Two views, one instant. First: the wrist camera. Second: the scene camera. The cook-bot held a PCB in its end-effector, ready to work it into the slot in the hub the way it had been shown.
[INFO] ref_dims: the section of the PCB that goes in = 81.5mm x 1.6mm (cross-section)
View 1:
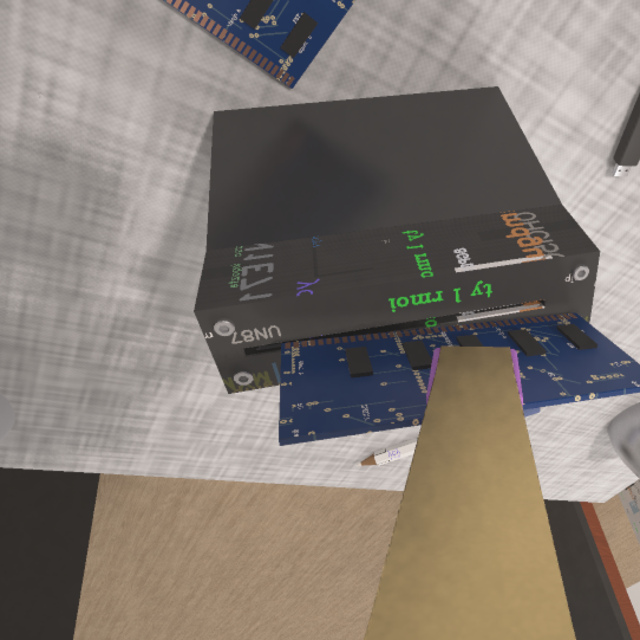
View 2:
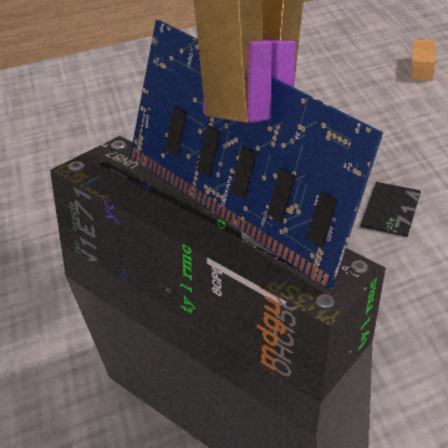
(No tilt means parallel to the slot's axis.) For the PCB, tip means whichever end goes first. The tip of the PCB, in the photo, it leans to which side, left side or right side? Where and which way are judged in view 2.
left
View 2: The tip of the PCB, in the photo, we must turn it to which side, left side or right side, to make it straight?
right
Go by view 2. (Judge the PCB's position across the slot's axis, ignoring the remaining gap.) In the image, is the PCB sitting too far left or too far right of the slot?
Right
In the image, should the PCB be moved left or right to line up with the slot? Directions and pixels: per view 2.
Left
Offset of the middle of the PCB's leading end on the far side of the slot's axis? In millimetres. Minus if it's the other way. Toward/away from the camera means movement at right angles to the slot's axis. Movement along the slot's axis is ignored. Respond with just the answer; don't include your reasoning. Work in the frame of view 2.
-6.7
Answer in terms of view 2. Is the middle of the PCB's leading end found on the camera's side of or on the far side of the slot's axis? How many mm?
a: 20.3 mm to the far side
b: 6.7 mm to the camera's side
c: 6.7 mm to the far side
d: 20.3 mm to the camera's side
b
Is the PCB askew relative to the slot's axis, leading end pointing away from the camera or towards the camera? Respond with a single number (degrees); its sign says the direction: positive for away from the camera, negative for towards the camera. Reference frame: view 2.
-8.9
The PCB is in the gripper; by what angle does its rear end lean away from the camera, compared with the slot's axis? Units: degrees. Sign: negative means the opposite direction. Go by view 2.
8.9
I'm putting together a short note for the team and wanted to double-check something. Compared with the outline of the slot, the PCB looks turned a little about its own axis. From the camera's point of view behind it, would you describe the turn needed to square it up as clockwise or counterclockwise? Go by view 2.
Counterclockwise
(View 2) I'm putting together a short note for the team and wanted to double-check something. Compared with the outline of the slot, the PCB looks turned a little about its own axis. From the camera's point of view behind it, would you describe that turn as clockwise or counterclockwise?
Clockwise
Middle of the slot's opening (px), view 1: (401, 326)
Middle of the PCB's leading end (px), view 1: (439, 329)
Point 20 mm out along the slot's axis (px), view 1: (414, 375)
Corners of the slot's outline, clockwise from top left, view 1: (248, 348), (541, 300), (540, 307), (250, 355)
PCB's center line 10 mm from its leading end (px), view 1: (447, 343)
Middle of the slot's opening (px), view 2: (197, 212)
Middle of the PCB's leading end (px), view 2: (221, 217)
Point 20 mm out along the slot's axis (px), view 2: (196, 155)
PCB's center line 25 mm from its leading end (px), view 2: (241, 138)
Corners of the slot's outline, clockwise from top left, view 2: (100, 164), (106, 161), (310, 268), (305, 272)
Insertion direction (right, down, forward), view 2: [-0.11, 0.85, 0.52]
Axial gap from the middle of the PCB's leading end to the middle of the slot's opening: 3.3 mm
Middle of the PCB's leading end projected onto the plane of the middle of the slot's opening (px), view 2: (221, 226)
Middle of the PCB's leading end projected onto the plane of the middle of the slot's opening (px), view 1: (436, 322)
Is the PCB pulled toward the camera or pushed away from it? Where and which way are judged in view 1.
pushed
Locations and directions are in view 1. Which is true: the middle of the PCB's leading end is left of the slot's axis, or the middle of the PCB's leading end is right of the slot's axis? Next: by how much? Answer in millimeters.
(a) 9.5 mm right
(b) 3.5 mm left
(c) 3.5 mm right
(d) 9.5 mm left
a
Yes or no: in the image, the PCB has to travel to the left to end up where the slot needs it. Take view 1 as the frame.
Yes
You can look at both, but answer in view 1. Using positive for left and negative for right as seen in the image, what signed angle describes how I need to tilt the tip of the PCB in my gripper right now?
-4.9°
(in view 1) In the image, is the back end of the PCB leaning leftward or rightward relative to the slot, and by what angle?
Rightward, 4.9°
